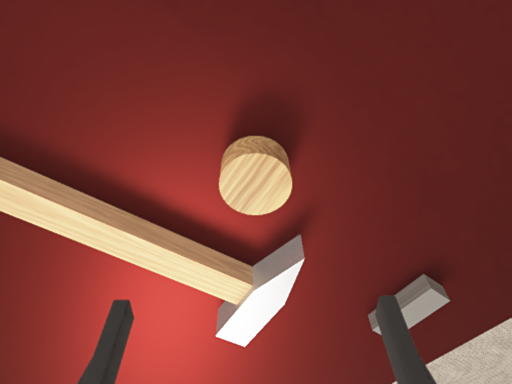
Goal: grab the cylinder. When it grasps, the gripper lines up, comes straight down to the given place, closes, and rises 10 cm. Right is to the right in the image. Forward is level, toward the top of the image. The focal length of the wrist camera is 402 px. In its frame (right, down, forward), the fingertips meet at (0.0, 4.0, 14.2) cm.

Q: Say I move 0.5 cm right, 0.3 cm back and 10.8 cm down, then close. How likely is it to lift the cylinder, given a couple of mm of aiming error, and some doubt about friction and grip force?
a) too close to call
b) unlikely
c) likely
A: c
